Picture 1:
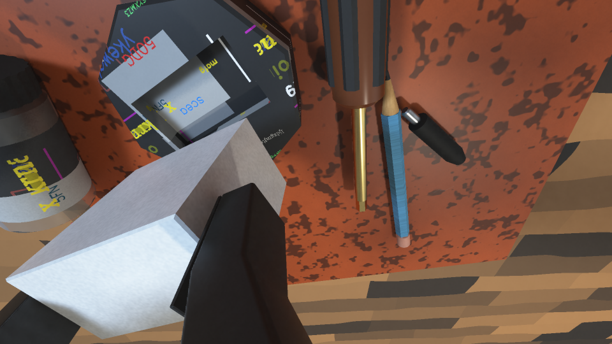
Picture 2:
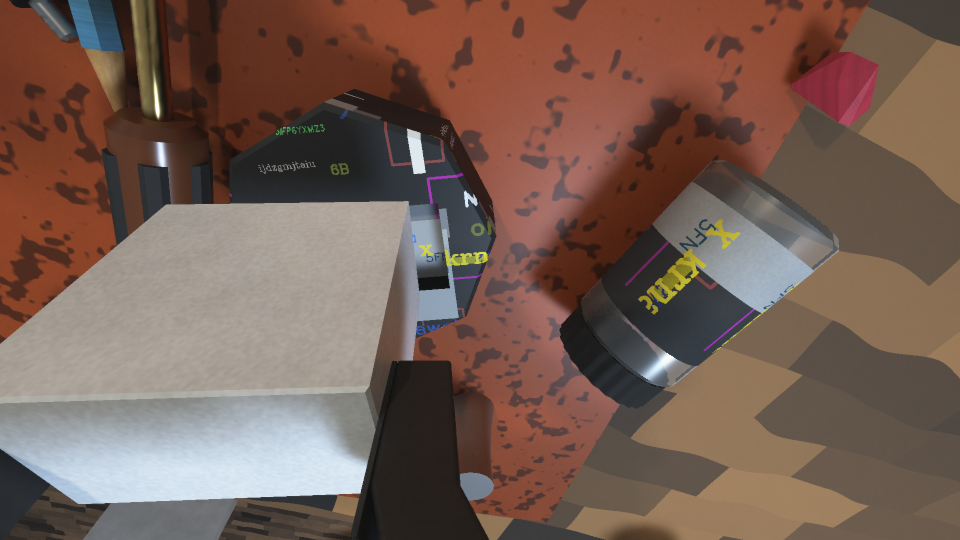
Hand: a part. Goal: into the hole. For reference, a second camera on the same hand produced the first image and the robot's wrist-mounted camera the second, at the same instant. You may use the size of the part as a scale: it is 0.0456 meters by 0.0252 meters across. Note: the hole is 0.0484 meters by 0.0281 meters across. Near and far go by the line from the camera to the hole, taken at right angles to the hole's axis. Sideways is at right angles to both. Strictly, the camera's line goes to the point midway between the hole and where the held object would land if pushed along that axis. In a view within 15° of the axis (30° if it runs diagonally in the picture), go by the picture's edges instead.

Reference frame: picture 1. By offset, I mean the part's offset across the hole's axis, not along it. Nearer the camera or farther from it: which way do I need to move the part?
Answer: Nearer the camera.
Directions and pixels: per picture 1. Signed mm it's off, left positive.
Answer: -15.3 mm
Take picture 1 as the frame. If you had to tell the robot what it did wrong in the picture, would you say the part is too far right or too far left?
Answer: I'd say it's too far right.
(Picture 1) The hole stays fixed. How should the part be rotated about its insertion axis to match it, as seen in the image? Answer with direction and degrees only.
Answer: counterclockwise 5 degrees
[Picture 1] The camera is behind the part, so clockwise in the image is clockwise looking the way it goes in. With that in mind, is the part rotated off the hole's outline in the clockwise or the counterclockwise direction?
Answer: It's rotated off in the clockwise direction.
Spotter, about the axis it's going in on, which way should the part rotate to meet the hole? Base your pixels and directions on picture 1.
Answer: Counterclockwise
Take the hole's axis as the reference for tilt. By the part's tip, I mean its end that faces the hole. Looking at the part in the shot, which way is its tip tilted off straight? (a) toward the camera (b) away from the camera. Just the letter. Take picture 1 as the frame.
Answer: b
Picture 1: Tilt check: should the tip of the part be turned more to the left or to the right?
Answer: left
